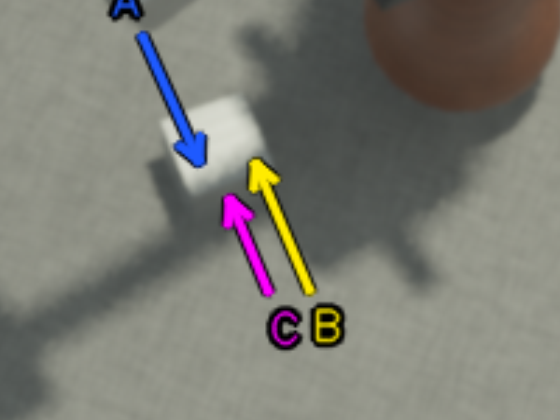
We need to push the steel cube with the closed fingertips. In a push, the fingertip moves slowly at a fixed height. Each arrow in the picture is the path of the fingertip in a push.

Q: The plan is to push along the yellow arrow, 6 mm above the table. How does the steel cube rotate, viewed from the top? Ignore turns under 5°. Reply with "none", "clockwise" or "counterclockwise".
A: counterclockwise
